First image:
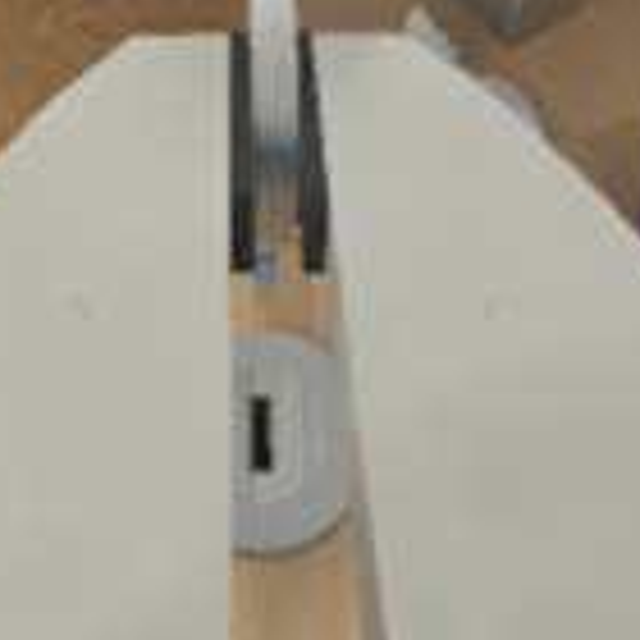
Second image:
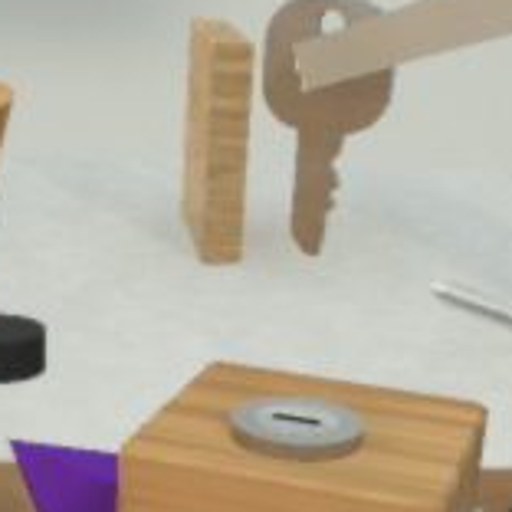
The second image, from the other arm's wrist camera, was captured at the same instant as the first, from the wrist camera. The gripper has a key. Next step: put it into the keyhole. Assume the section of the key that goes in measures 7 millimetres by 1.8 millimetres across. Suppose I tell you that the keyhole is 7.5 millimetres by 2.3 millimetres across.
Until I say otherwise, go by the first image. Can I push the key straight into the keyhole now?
Yes. It's lined up and straight, so guide it straight in.
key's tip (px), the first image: (263, 295)
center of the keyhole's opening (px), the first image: (260, 433)
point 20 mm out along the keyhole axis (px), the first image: (262, 330)
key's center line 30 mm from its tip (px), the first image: (271, 76)
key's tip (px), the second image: (312, 254)
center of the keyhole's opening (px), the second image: (296, 419)
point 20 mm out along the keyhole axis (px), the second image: (307, 295)
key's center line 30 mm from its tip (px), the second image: (330, 46)
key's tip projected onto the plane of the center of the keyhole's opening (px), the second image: (298, 419)
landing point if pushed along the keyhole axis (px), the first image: (260, 435)
